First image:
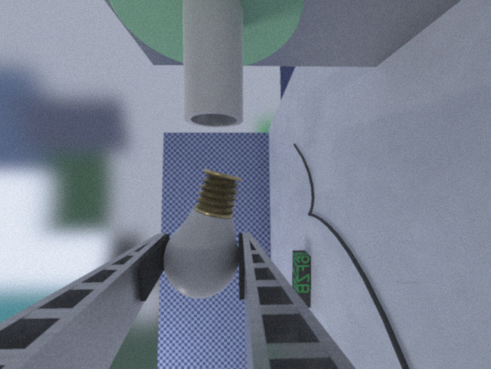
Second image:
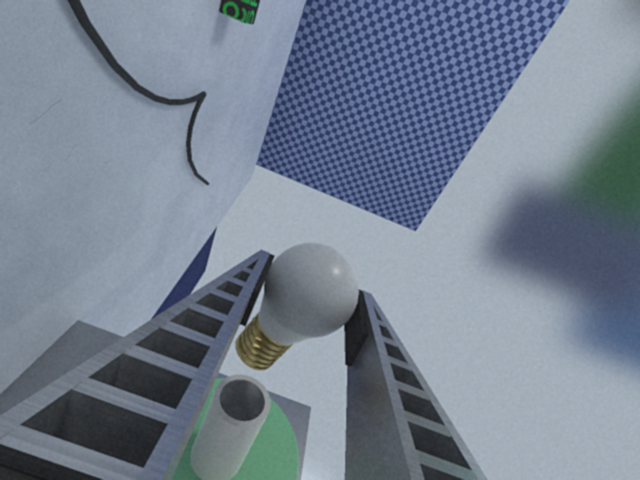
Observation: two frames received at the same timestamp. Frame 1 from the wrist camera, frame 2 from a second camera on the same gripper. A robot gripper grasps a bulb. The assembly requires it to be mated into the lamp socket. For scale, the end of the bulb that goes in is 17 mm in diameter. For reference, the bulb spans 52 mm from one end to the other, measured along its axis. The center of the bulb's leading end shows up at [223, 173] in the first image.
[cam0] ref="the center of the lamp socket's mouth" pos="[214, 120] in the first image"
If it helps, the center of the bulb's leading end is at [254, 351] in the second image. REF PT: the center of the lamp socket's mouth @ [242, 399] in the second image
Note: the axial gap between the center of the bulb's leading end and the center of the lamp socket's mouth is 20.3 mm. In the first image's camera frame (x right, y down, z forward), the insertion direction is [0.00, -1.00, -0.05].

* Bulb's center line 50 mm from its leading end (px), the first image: [195, 287]
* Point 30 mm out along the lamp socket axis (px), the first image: [214, 198]
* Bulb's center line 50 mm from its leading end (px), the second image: [336, 261]
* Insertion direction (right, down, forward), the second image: [-0.37, 0.81, 0.46]
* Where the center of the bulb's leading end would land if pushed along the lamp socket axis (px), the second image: [239, 385]
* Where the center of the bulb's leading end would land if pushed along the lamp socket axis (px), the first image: [223, 124]
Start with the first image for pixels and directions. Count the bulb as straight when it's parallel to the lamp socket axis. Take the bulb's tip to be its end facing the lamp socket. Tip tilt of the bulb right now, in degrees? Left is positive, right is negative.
-14°
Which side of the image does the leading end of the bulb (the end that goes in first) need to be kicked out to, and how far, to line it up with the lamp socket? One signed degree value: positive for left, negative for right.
14°
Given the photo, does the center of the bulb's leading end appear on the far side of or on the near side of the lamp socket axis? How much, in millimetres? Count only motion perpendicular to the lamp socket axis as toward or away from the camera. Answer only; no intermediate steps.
Far side, 5.0 mm
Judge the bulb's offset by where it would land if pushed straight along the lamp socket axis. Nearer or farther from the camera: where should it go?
nearer
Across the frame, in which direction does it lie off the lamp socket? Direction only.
right
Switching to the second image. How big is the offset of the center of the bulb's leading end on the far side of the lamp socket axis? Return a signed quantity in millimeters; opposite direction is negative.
5.0
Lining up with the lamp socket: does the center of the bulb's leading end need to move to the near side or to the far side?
Near side
